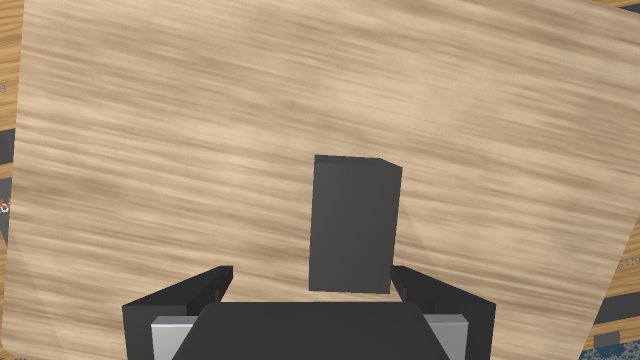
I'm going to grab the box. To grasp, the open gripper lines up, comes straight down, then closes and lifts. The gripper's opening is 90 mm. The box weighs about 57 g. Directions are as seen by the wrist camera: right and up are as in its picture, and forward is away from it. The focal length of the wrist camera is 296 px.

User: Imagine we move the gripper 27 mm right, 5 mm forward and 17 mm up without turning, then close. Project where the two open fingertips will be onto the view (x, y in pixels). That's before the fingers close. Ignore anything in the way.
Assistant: (281, 239) and (433, 239)

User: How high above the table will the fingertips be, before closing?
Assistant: 59 mm

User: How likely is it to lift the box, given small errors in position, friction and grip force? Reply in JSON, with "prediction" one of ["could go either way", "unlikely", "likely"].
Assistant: {"prediction": "could go either way"}
